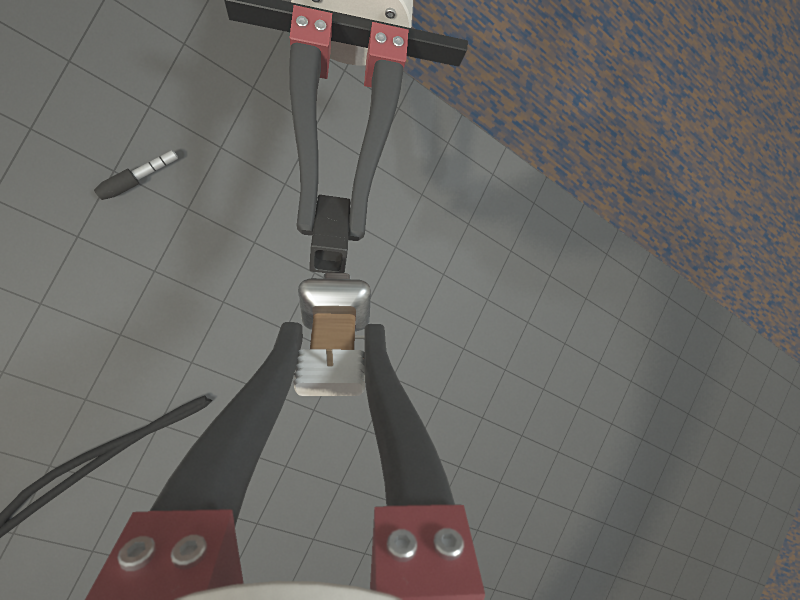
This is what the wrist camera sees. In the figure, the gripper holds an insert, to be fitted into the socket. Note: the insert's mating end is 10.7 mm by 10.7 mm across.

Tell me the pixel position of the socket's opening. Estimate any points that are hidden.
(328, 261)
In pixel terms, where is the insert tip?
(337, 281)
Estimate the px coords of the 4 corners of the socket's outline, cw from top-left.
(315, 249), (342, 253), (340, 272), (313, 269)
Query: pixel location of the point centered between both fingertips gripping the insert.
(333, 332)
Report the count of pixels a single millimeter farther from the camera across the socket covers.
1.7
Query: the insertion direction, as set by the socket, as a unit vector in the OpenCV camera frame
[-0.05, -0.75, 0.67]
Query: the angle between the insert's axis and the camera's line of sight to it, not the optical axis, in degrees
46 degrees
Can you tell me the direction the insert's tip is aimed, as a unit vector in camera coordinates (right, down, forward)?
[-0.05, -0.75, 0.67]
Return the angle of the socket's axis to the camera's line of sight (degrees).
43 degrees
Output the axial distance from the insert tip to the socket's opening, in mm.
11 mm
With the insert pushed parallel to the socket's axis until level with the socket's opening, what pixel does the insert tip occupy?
(338, 263)
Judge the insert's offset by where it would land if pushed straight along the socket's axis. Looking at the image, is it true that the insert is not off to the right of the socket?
No
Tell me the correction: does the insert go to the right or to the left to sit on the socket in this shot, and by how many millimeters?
To the left, 4 millimeters
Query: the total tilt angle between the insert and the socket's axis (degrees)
0 degrees
